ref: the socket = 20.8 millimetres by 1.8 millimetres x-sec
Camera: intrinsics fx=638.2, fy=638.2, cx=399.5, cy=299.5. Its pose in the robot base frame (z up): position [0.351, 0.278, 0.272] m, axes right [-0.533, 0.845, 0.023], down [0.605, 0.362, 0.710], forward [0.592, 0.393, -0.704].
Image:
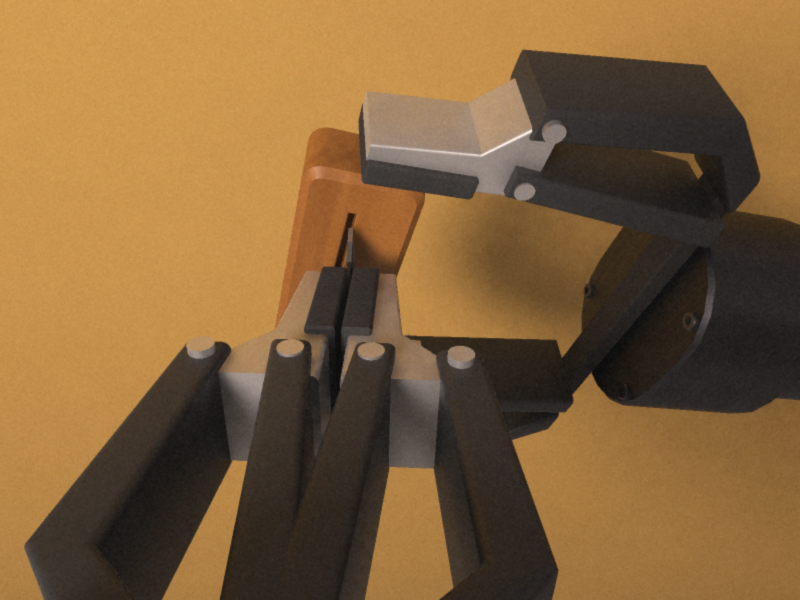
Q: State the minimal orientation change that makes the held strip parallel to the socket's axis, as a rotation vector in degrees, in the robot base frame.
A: [2, -3, 0]

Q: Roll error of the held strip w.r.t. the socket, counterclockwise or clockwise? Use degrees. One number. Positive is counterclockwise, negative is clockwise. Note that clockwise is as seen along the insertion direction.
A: 14

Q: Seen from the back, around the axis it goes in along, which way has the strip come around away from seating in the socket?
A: Counterclockwise

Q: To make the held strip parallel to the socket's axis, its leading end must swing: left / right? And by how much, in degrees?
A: 1° right

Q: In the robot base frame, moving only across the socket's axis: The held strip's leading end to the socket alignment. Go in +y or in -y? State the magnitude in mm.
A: 3 mm -y

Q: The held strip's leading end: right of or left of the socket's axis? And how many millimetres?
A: 2 mm right

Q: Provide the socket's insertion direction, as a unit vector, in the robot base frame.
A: [-0.07, -0.01, -1.00]

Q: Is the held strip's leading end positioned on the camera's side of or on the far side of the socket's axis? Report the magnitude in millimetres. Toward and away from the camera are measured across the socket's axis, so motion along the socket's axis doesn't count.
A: 2 mm to the far side

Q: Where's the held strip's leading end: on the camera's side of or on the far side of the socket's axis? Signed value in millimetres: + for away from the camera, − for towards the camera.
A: 2

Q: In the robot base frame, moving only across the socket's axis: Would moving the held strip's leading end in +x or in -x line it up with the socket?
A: -x

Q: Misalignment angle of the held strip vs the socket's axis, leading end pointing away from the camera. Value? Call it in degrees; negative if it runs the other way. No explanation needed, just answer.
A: -4
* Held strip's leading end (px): [352, 257]
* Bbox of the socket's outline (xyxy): [332, 213, 356, 276]
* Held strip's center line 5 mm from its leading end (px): [352, 273]
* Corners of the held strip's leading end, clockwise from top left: [348, 228], [353, 228], [356, 284], [352, 284]
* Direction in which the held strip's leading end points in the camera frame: [0.00, -0.80, 0.61]
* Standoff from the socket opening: 1 mm
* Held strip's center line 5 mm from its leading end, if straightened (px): [351, 272]
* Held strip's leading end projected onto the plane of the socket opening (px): [353, 255]
